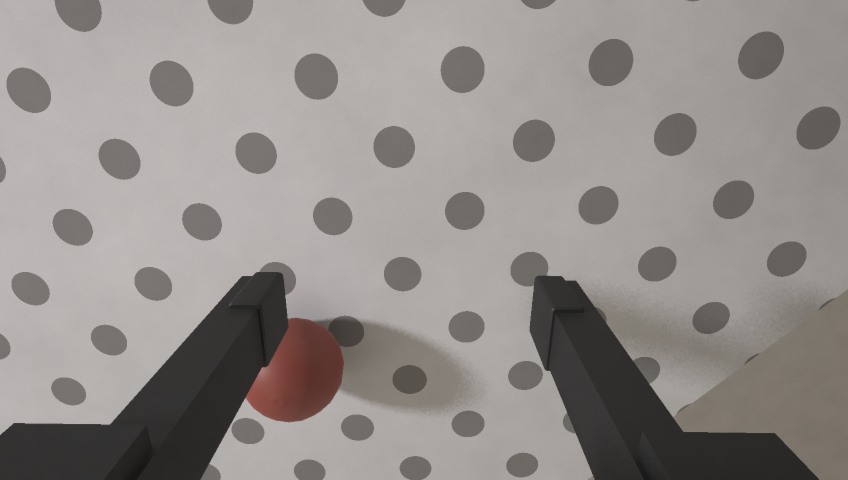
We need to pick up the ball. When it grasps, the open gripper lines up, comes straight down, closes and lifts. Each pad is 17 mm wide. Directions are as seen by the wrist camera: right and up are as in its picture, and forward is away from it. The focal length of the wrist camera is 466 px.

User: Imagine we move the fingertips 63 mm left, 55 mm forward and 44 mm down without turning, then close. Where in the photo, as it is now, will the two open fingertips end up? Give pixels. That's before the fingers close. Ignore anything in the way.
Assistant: (176, 385) and (353, 388)

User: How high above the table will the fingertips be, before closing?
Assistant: 24 mm

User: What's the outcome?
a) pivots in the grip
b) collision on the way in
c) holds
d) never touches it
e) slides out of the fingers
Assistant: c

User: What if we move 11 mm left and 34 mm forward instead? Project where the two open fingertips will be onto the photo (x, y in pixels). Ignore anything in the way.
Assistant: (283, 289) and (481, 292)

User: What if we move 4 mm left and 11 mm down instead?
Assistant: (274, 337) and (519, 340)

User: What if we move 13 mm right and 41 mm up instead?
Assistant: (327, 167) and (572, 170)

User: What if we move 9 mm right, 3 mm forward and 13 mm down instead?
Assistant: (317, 342) and (557, 345)
